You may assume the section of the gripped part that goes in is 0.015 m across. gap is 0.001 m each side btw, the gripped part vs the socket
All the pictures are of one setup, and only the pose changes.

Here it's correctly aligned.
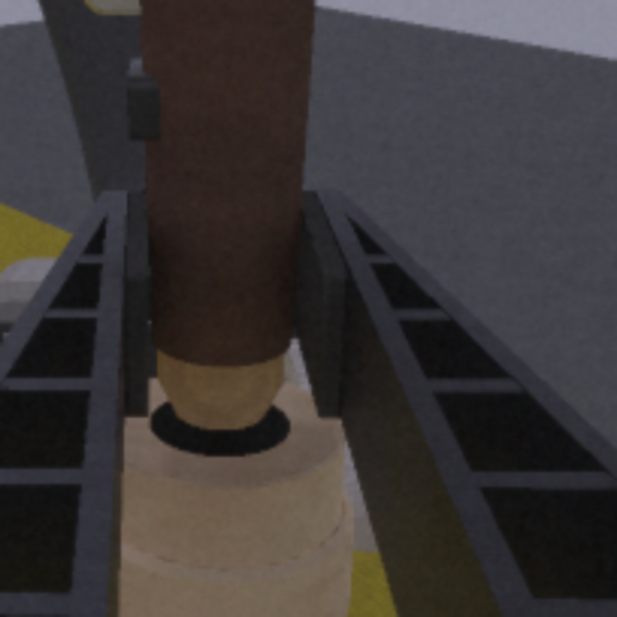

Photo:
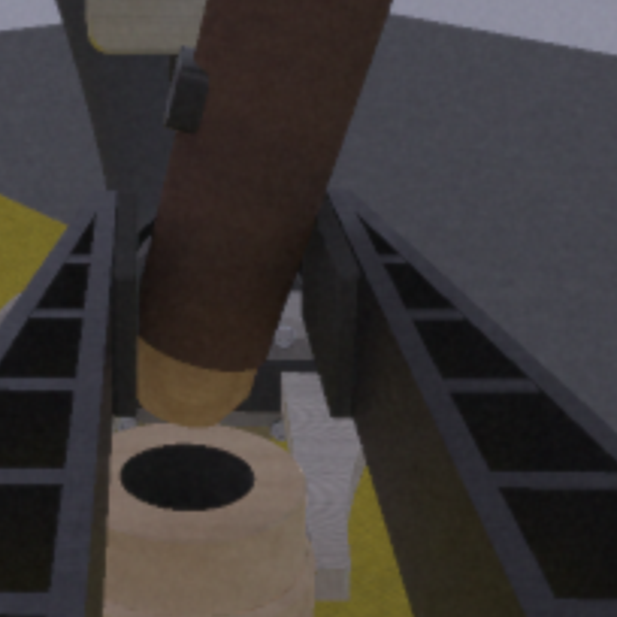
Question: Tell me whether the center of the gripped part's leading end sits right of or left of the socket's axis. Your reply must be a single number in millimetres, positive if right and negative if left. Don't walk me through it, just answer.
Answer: -1
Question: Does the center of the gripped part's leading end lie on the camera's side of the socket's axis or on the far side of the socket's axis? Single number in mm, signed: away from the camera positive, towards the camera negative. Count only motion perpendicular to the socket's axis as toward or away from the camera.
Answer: -3
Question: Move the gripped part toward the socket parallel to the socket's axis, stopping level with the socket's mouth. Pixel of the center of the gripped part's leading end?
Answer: x=179, y=489
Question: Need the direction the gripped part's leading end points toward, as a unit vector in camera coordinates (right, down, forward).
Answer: [-0.22, 0.90, 0.36]
